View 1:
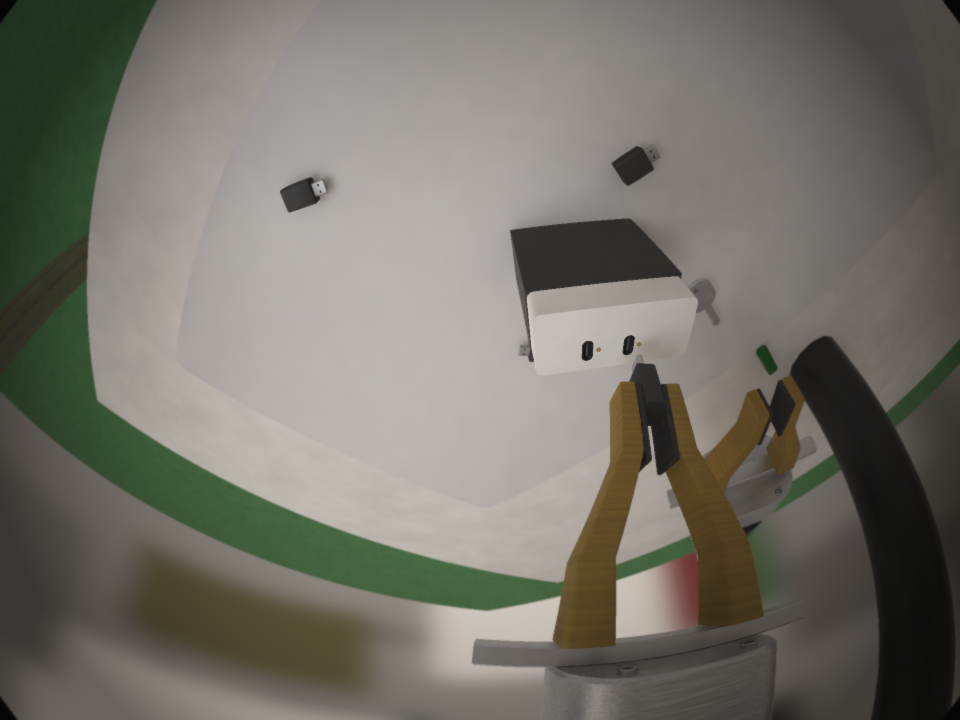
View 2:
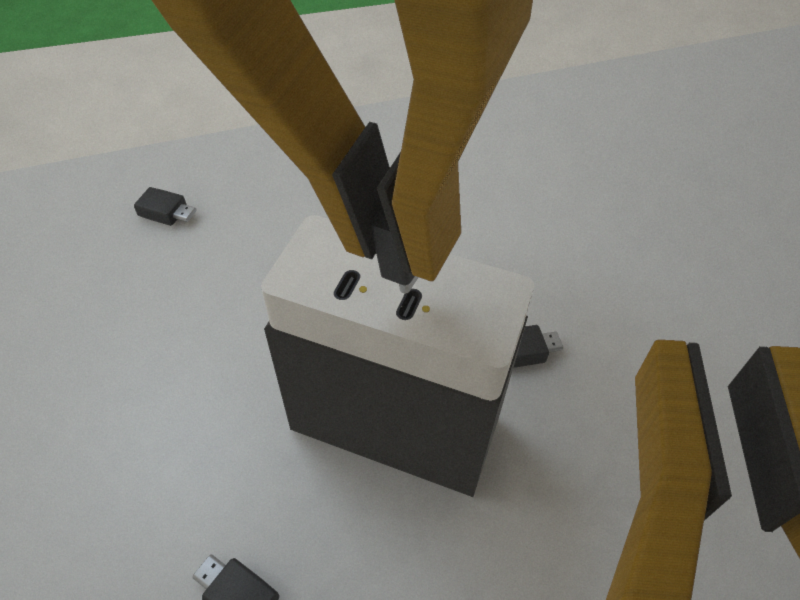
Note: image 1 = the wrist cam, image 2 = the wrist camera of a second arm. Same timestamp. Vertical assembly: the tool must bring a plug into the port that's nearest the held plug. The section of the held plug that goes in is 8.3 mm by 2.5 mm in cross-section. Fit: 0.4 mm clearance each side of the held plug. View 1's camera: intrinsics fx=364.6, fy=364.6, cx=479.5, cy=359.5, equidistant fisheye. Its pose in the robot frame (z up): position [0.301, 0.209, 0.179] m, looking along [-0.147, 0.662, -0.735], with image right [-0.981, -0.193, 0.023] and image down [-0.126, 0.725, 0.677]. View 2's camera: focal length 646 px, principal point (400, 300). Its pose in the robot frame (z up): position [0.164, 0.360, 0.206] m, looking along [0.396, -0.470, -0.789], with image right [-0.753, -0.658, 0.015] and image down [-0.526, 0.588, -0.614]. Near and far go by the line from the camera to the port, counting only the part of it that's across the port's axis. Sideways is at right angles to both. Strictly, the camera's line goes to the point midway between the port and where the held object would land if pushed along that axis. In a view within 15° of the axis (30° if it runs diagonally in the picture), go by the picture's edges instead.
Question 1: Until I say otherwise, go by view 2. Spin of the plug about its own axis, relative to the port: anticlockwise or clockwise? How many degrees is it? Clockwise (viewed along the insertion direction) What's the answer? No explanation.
clockwise, 8°

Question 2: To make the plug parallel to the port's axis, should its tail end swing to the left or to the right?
right

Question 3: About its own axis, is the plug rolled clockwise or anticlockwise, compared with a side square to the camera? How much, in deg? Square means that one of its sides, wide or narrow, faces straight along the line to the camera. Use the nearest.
clockwise, 36°
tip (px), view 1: (636, 361)
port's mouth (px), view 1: (628, 345)
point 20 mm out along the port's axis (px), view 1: (645, 382)
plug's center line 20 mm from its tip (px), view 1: (647, 404)
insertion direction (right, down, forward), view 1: [-0.02, -0.68, 0.74]
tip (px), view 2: (411, 281)
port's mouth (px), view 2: (409, 304)
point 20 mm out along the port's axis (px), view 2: (411, 250)
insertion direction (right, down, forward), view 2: [-0.02, 0.61, 0.79]
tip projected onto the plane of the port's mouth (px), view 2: (410, 304)
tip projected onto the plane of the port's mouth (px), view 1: (629, 345)
